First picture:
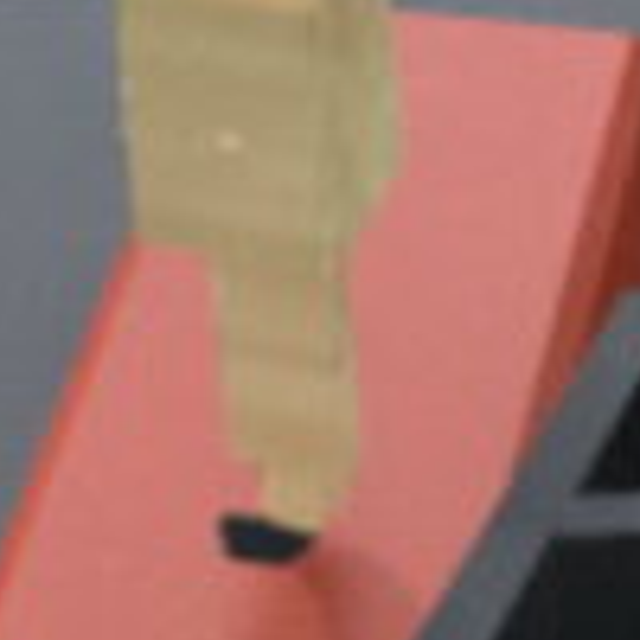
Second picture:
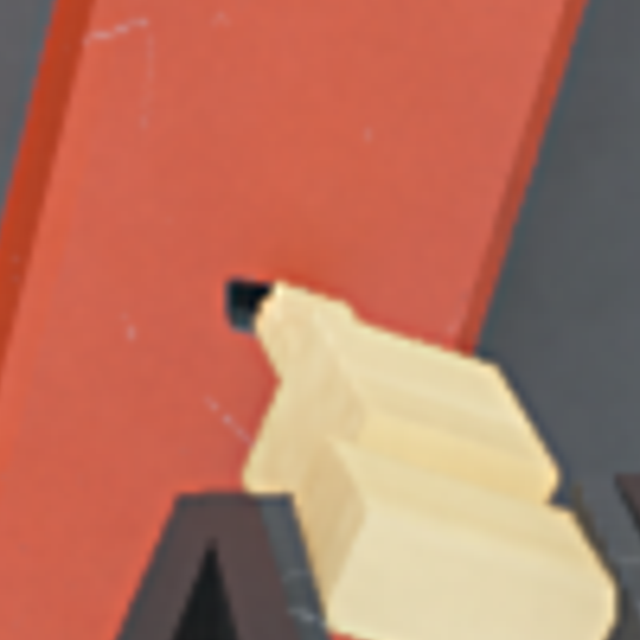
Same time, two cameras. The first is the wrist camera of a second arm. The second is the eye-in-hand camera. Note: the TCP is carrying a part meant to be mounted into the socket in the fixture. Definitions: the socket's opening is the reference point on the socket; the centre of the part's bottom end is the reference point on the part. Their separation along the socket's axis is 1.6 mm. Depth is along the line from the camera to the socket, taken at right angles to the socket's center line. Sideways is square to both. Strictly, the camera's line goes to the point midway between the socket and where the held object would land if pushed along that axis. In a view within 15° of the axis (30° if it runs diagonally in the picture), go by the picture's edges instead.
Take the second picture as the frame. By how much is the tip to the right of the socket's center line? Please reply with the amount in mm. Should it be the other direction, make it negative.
2.3

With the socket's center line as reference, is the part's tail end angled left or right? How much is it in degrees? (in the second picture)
1.5° right

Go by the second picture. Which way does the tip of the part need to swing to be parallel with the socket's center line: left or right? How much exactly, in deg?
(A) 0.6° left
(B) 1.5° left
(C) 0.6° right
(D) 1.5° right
D

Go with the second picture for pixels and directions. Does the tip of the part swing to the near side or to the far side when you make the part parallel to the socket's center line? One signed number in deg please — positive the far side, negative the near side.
-1.9

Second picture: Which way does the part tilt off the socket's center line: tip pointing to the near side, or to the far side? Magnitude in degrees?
1.9° to the far side

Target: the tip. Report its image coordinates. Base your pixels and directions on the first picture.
(301, 515)

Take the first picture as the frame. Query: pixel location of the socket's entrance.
(264, 540)

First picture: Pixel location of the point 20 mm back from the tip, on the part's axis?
(277, 263)

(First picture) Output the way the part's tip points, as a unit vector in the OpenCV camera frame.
[0.07, 0.73, 0.68]

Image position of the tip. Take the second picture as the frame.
(303, 310)

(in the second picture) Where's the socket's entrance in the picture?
(264, 309)

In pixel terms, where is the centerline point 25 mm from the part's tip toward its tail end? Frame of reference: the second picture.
(368, 426)

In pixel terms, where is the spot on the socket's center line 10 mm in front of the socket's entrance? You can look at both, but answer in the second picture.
(284, 358)

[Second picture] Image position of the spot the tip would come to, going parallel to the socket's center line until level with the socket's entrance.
(299, 302)

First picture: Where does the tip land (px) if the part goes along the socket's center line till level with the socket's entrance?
(303, 533)

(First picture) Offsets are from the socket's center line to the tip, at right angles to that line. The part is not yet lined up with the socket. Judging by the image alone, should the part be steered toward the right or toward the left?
Toward the left

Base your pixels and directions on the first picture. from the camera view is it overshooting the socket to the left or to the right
to the right
